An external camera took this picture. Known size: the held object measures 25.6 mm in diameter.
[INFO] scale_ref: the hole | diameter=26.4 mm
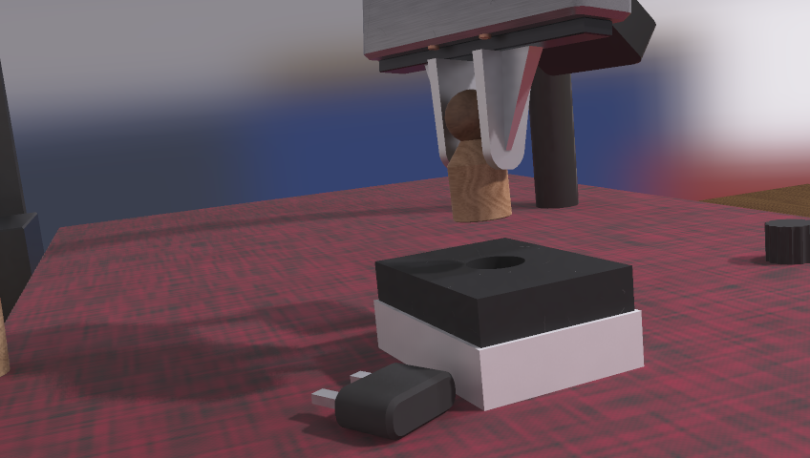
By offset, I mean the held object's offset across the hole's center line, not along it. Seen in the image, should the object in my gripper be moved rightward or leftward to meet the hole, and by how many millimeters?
Rightward, 4.1 mm
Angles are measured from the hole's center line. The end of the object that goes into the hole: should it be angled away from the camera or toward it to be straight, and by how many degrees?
Away from the camera, 1.6°
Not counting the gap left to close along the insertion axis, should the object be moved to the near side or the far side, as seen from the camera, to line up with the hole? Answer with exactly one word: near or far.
far
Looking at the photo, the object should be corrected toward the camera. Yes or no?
No
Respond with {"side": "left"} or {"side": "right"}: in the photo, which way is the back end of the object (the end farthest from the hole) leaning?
{"side": "left"}
